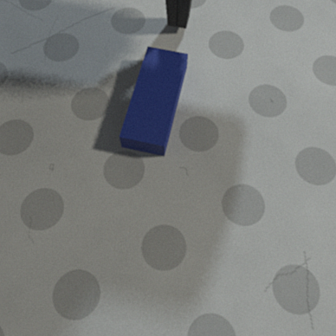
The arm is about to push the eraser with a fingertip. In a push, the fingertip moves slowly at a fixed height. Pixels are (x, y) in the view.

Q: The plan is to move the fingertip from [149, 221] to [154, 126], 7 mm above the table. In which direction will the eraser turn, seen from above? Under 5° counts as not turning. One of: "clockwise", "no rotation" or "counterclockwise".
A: no rotation
